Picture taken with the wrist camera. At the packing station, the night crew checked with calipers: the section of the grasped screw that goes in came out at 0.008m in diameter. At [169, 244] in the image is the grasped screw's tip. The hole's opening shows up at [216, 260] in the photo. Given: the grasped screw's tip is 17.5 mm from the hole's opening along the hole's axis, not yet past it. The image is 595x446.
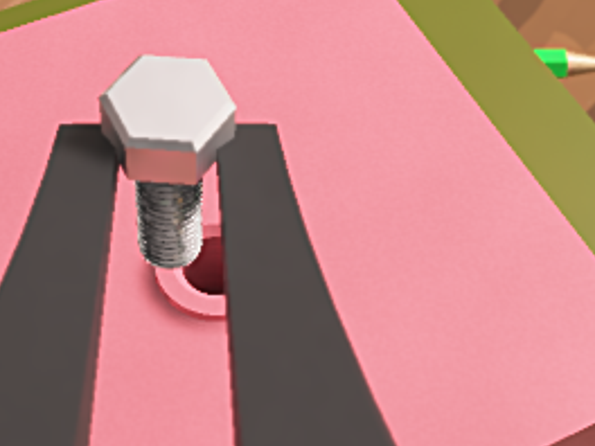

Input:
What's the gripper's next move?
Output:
Move the grasped screw 0.006 m right and 0.008 m away from the camera. Then guide it straight in.
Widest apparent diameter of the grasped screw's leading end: 62 px
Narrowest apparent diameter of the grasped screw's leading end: 53 px
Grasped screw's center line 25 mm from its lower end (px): [167, 117]
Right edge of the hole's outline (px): [250, 261]
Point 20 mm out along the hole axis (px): [219, 177]
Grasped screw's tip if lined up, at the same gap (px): [219, 188]
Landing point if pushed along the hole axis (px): [170, 313]
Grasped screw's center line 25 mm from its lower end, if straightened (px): [167, 117]
